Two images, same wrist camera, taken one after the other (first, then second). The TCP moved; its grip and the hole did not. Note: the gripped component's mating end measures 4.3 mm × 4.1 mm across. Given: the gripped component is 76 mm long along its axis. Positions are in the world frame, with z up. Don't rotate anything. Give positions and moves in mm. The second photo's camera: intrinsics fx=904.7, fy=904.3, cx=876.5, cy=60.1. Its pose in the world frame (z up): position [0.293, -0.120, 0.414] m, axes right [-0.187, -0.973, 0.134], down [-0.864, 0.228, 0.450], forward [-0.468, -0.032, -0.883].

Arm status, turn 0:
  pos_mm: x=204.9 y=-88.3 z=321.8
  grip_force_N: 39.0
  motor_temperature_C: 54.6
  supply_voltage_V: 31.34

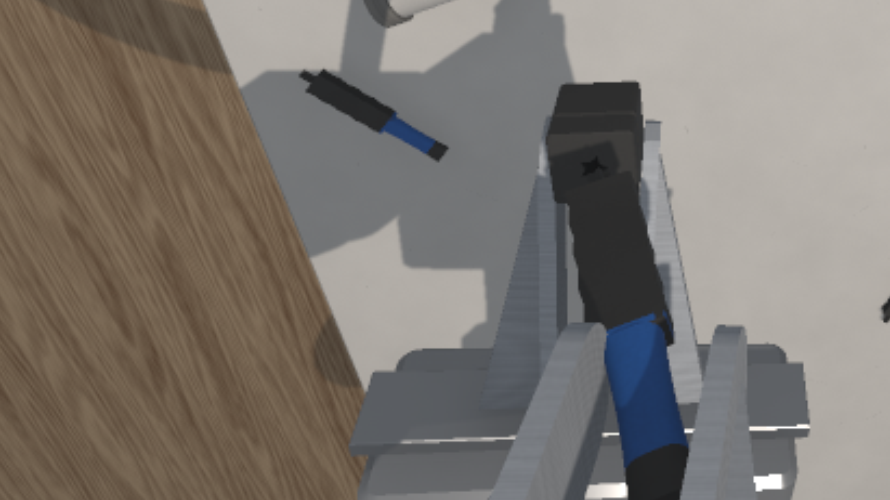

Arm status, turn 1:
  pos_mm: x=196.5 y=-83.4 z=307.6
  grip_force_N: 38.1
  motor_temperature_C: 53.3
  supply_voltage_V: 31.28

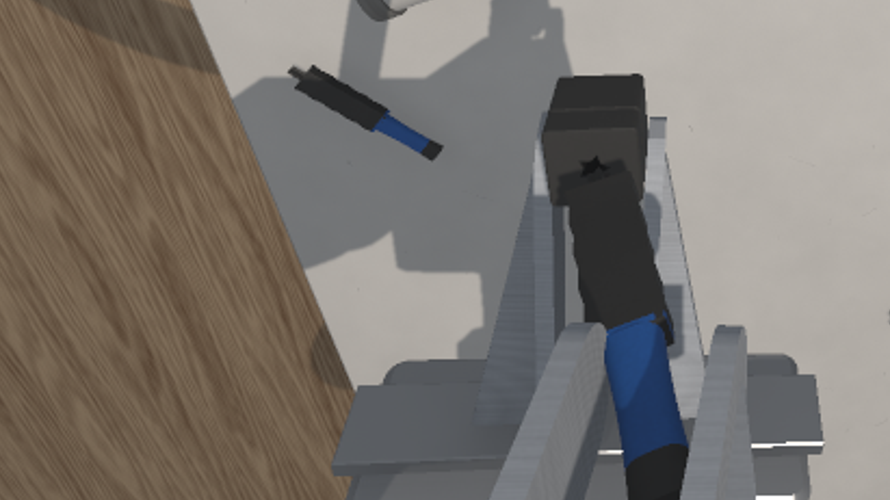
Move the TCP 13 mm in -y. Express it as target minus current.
x=0.0 y=-13.0 z=0.0

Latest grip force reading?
38.1 N
